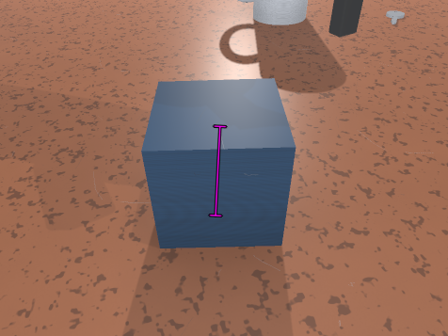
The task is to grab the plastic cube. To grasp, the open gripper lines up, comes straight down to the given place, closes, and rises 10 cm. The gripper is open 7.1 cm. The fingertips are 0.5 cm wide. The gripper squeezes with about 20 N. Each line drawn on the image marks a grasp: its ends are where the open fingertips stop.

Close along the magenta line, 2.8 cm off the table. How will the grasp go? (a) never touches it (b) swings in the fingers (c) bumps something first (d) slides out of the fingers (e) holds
e
